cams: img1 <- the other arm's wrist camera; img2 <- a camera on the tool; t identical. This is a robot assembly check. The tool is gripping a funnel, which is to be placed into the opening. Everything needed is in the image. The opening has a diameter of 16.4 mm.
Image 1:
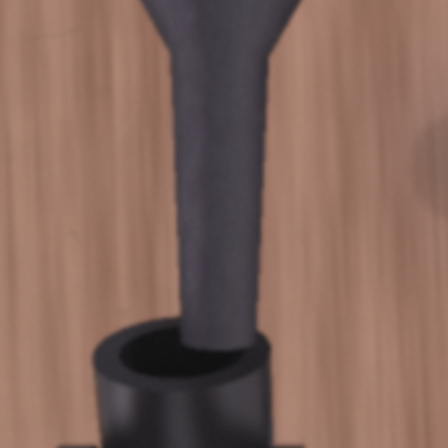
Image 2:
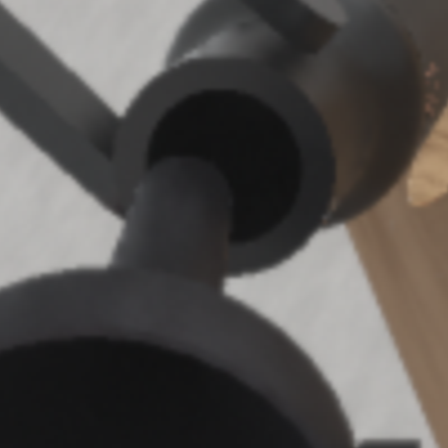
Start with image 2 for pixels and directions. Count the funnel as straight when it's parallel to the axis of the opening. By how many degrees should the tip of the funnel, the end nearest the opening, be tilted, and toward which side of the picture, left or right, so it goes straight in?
8° to the right

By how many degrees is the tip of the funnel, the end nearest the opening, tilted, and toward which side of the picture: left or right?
8° to the left

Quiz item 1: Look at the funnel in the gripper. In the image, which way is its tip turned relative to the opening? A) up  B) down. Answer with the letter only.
A

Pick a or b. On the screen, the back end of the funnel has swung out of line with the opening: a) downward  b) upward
a

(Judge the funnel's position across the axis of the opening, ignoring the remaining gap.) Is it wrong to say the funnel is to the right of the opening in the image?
Yes

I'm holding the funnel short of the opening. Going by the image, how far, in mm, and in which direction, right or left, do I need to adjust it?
3.8 mm, right

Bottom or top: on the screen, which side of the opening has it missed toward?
bottom

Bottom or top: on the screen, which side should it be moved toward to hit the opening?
top

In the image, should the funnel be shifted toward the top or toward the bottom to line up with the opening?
Toward the top
